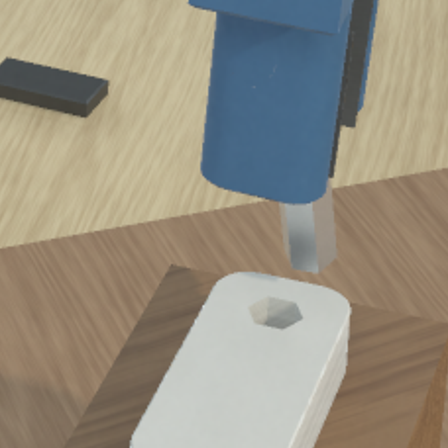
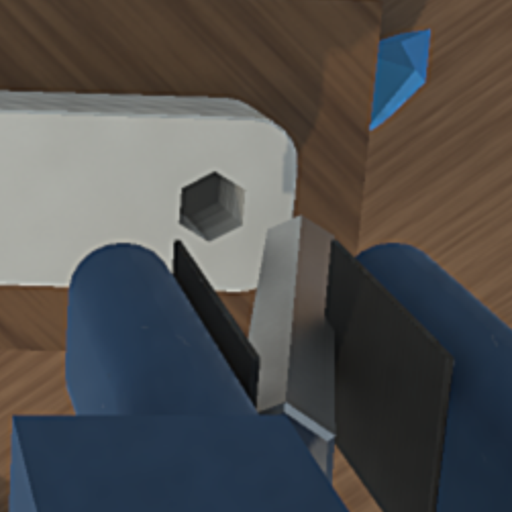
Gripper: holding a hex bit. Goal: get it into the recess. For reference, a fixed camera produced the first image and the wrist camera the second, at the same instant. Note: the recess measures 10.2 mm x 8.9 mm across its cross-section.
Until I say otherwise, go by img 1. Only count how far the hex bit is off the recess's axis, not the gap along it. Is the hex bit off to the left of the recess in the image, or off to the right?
It's off to the right.

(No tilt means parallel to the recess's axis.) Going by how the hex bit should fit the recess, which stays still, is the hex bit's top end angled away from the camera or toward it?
The top end is angled 20 degrees toward the camera.

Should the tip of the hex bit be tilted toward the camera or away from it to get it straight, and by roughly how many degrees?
Toward the camera, 20°

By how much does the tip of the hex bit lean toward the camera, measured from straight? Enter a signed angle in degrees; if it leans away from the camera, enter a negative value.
-20°

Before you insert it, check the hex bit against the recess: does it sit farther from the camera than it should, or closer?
Farther

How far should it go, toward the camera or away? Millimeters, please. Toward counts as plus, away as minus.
+9 mm

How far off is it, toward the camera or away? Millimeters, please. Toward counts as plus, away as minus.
-9 mm

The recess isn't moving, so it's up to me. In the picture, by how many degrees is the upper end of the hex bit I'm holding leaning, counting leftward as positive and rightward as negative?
5°

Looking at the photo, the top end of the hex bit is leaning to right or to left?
left
